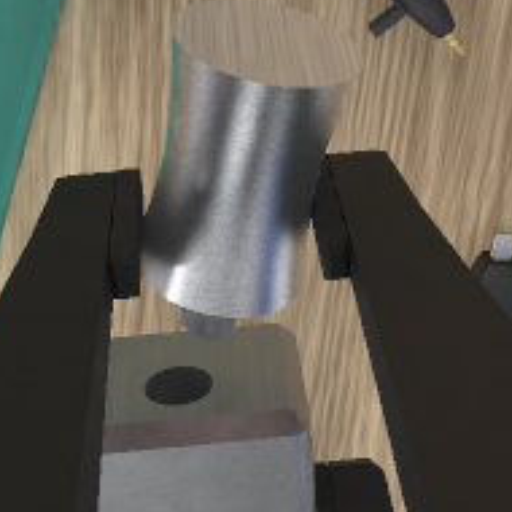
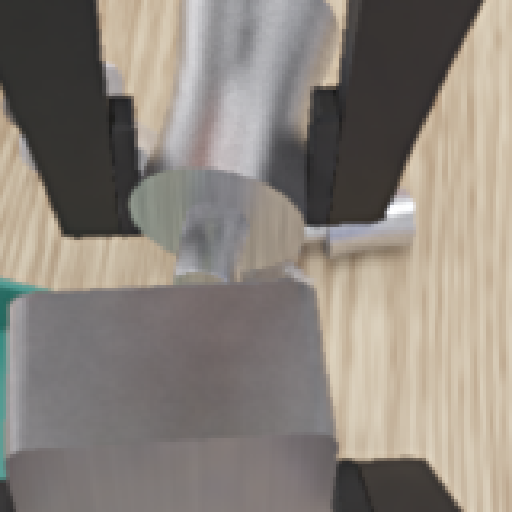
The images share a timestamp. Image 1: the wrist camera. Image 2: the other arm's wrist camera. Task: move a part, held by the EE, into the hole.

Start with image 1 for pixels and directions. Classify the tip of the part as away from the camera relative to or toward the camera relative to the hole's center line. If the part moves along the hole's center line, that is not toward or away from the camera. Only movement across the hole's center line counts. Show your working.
Image 1: leading end at x=207, y=319, hole at x=178, y=385
Image 2: leading end at x=203, y=288, hole at x=168, y=327
Let g be the gap along the axis, d the offset away from image 1's camera, and s the offset to the right in image 1
s ≈ 3.3 mm
In image 1 it looks 5.6 mm out along the axis: 0.84 g + 0.55 d - 0.01 s = 5.6
In image 2 it looks 3.1 mm out along the axis: 0.78 g - 0.63 d - 0.03 s = 3.1
Solving: g = 5.5 mm, d = 1.8 mm
Final answer: away
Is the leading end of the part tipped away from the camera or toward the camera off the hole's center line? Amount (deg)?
away, 11 deg
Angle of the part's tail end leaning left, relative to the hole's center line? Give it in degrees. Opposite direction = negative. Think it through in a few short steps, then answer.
Leading end at x=207, y=319
20 mm back along its center line: x=246, y=138
If it were straight, that would be at x=188, y=119
The difference has a component of 54.2 px right
At about 11.63 px/mm, that's 54.2 / 11.63 = 4.7 mm
Its tail end leans asin(4.7 / 20) = 14° that way, so its leading end points left
Final answer: -14
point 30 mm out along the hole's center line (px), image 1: x=146, y=80
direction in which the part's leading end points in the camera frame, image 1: [-0.20, 0.85, 0.48]
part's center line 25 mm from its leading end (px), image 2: x=251, y=62
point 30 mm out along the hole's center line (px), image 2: x=154, y=82
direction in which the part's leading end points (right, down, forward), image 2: [-0.17, 0.89, -0.42]
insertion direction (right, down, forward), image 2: [0.07, 0.82, -0.57]
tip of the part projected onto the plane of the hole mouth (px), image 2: x=207, y=339
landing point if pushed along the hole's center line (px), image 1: x=212, y=370
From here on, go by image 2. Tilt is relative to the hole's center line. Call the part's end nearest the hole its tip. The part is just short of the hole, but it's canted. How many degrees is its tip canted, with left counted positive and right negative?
+14°
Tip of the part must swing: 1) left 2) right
2
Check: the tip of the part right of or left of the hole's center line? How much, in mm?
right, 3.1 mm
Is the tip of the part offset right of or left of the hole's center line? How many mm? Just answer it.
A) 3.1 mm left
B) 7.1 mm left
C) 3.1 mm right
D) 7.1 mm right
C
